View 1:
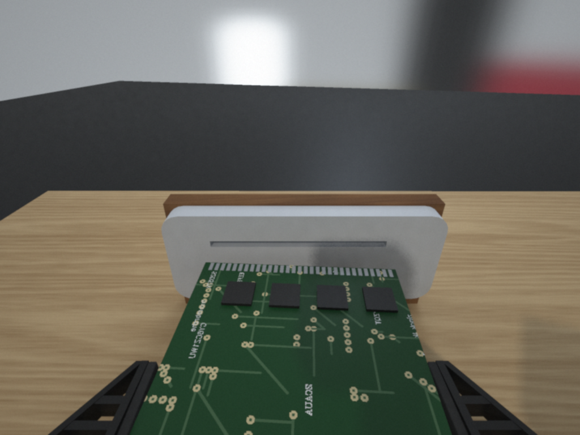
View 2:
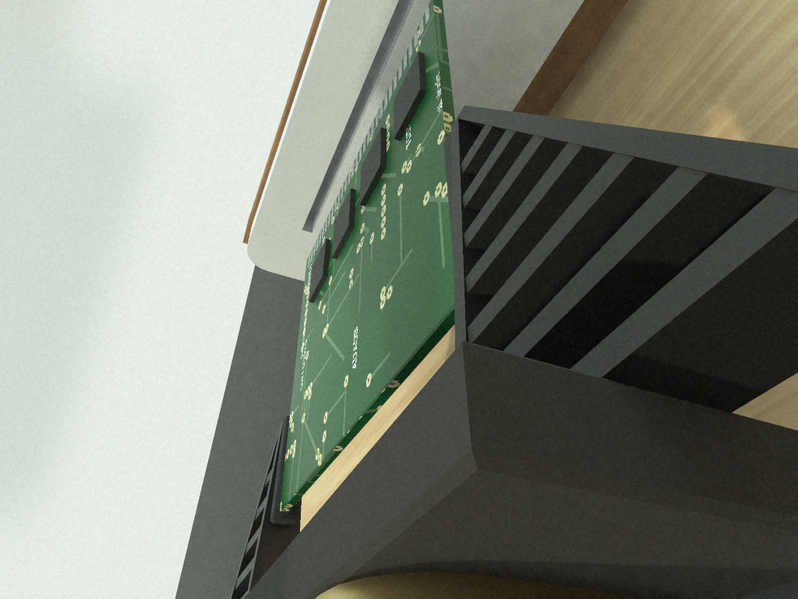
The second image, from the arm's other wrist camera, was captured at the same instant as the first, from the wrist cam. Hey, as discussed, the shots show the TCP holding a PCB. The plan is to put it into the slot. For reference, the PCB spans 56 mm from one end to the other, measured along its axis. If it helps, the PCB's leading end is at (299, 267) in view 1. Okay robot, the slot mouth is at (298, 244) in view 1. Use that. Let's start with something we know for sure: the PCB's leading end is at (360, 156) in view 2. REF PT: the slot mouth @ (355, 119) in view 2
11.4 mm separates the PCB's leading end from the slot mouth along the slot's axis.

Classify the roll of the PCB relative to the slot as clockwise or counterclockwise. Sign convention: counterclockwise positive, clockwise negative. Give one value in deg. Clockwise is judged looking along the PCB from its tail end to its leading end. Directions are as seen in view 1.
0

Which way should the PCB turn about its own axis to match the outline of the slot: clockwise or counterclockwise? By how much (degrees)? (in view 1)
0°

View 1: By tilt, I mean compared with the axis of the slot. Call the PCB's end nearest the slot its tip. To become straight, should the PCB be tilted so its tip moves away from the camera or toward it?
It should be tilted so its tip moves away from the camera.

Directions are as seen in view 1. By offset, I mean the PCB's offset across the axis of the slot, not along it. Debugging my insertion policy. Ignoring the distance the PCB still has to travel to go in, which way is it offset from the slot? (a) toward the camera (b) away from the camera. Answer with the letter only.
b

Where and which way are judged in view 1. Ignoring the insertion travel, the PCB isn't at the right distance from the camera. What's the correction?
Bring it closer to the camera.

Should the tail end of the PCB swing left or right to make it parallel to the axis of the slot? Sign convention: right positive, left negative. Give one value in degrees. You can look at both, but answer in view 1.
3

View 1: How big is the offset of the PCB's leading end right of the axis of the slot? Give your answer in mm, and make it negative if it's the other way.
-0.1
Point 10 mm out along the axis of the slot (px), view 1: (299, 260)
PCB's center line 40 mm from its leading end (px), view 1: (293, 380)
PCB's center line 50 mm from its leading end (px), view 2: (350, 397)
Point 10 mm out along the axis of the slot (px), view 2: (352, 149)
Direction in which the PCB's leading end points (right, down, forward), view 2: [-0.01, -0.80, 0.60]
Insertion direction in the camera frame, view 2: [0.00, -0.75, 0.66]
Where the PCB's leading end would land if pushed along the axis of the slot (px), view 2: (362, 122)
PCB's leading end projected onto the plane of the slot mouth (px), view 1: (298, 247)

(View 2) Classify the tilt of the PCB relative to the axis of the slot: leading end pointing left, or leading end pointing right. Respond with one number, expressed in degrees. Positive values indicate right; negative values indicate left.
-1
